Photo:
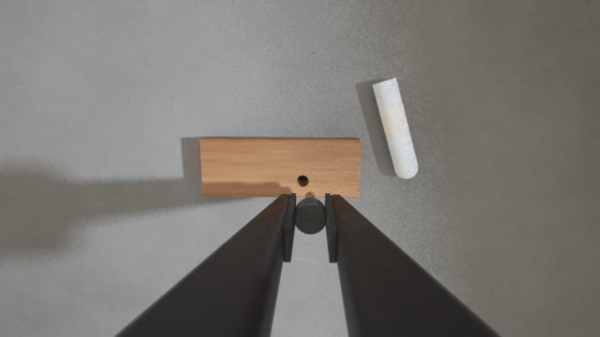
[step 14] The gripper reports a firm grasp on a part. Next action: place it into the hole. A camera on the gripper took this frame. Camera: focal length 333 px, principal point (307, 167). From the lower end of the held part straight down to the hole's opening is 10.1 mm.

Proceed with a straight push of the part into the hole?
No. Shift the part 4 mm left and 4 mm closer to the camera. Then guide it straight in.
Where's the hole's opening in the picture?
(302, 181)
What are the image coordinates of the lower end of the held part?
(310, 196)
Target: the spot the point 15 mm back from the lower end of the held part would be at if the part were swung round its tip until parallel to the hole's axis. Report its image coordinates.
(310, 208)
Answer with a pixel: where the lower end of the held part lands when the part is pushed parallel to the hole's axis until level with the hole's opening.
(310, 190)
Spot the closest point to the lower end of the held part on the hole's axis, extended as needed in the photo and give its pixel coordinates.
(301, 187)
